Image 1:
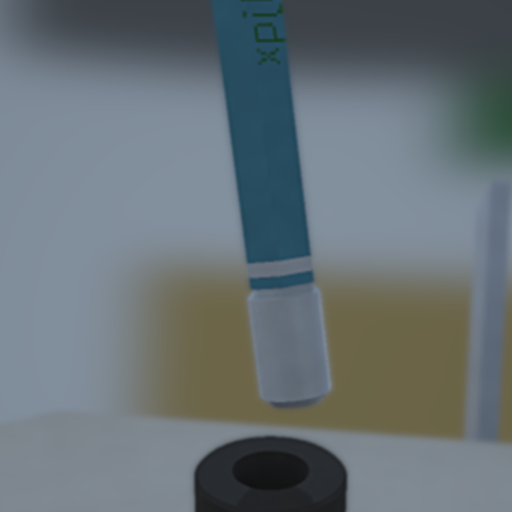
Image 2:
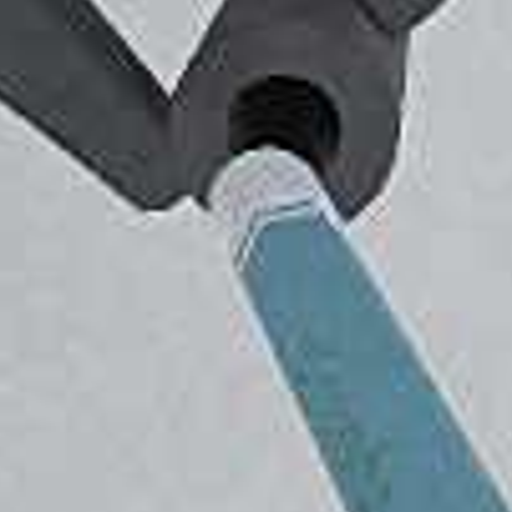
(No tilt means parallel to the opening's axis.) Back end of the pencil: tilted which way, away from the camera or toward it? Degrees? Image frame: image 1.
Away from the camera, 11°
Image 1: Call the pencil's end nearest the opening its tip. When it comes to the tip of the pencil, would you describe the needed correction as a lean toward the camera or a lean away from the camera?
Away
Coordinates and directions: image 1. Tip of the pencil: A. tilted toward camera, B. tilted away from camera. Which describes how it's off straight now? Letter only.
A
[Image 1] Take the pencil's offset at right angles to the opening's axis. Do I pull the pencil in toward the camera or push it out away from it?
Pull it in toward the camera, 1.9 mm.
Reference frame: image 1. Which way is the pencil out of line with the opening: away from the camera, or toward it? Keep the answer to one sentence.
It is out of line away from the camera.
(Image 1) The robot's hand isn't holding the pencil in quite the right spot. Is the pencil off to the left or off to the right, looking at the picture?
It's off to the right.
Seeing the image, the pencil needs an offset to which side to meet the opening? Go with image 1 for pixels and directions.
The left
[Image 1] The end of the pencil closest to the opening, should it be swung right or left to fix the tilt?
It should be swung left.
